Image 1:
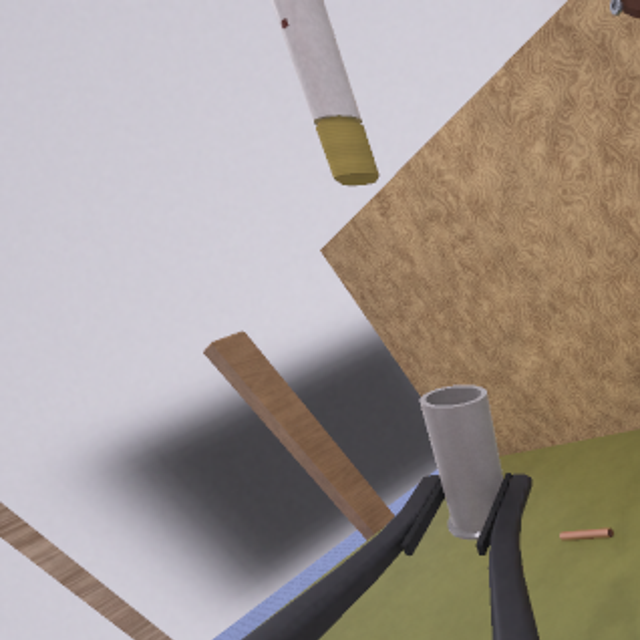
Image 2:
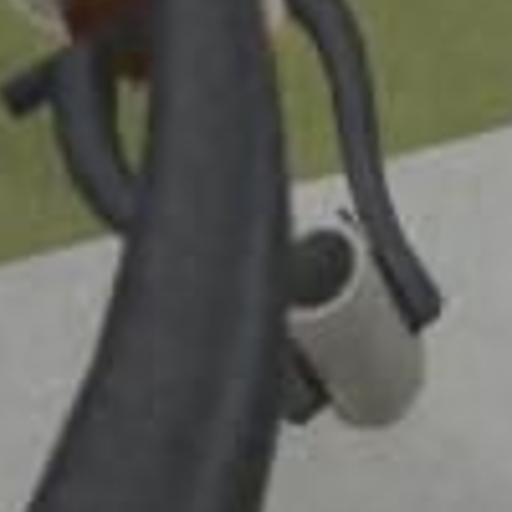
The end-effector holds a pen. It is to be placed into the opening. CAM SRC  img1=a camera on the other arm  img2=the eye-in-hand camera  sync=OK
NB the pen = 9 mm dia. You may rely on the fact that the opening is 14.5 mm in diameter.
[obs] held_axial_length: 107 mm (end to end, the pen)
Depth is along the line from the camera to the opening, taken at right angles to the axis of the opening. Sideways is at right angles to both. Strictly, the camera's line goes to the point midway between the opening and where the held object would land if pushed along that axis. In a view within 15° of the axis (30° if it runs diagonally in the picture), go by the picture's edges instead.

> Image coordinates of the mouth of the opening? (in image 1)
(454, 395)

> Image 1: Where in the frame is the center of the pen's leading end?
(358, 182)

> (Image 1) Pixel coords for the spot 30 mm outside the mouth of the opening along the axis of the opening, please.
(427, 277)

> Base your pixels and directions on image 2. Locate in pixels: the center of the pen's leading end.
(266, 59)

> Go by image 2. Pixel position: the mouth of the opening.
(316, 267)

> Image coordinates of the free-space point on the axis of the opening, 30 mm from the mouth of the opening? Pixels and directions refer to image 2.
(263, 176)

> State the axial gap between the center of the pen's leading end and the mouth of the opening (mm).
49.5 mm

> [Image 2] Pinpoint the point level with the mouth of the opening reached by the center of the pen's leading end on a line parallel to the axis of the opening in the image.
(350, 222)

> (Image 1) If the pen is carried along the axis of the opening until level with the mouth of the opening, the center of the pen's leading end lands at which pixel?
(417, 400)

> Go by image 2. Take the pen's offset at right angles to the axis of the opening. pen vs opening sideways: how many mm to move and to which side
8.6 mm, left

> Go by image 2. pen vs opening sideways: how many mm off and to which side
8.6 mm, right

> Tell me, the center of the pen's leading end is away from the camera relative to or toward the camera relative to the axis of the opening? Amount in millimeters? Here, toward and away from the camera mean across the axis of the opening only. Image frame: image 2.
away, 3.6 mm

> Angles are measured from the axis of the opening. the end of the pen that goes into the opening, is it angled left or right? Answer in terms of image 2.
left

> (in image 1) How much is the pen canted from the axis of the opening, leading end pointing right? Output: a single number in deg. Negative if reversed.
+4

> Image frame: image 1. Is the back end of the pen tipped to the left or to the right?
left
